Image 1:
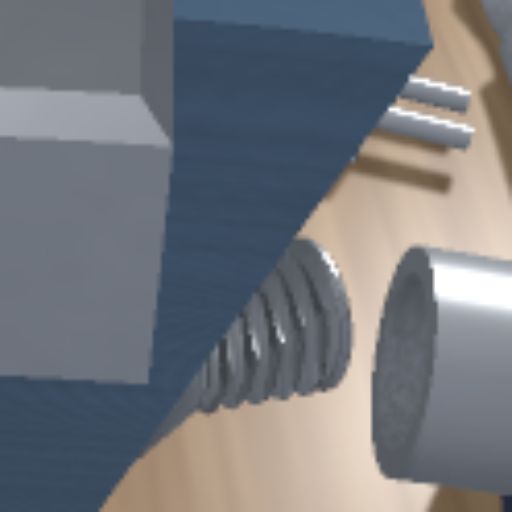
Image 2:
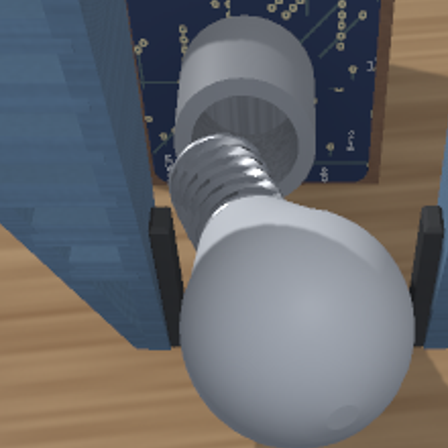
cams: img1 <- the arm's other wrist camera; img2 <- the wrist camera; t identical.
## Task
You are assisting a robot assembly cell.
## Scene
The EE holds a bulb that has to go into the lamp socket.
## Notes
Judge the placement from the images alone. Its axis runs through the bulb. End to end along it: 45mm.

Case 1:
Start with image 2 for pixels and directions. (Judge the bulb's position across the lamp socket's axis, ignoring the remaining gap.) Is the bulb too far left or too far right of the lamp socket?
left

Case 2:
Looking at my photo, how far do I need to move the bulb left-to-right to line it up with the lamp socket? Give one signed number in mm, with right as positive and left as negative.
+4.1 mm

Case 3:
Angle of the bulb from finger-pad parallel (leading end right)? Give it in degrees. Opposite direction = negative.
-21
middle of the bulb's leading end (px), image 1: (317, 313)
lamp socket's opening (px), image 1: (401, 361)
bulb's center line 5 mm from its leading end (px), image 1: (264, 322)
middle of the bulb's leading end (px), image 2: (214, 177)
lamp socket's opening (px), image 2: (245, 146)
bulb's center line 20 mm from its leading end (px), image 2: (265, 272)
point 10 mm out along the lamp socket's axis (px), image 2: (243, 192)
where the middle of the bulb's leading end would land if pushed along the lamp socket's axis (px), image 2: (216, 144)
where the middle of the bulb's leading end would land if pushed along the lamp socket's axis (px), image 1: (398, 325)

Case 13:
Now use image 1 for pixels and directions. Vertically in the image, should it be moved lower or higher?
Lower

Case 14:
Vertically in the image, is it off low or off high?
High
